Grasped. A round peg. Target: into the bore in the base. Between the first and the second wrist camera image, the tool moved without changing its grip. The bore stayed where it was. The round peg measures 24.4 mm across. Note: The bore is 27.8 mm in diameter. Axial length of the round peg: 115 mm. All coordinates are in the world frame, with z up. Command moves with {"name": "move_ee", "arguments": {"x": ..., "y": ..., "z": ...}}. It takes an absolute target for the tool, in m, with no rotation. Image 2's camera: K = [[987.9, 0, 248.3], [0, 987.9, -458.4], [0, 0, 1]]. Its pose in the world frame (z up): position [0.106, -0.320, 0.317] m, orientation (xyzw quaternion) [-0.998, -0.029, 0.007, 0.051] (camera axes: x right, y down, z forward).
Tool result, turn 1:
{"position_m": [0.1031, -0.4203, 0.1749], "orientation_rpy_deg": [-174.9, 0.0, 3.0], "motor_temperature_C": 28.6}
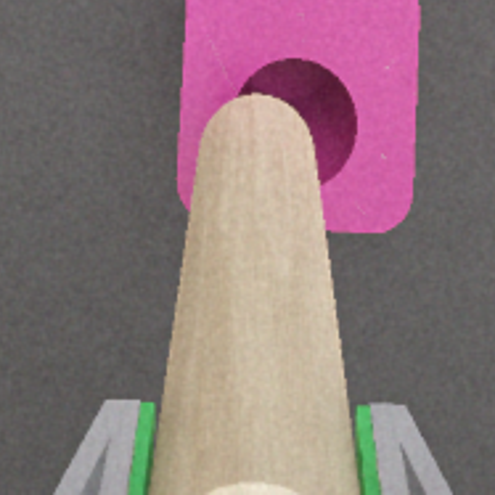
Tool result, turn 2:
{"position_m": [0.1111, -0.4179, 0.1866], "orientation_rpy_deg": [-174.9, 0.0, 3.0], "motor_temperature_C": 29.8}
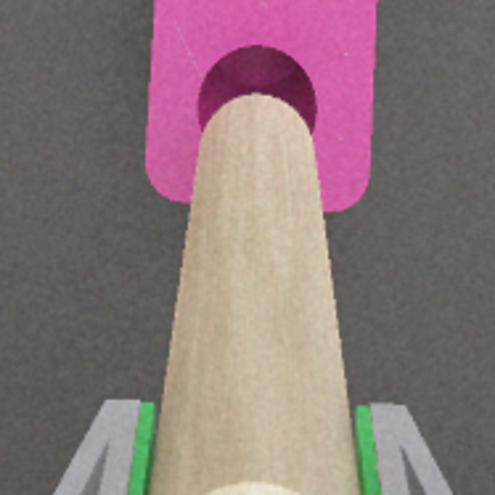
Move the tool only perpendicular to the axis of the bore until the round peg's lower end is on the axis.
{"name": "move_ee", "arguments": {"x": 0.1112, "y": -0.4176, "z": 0.1866}}
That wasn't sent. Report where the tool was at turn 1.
[0.1031, -0.4203, 0.1749]
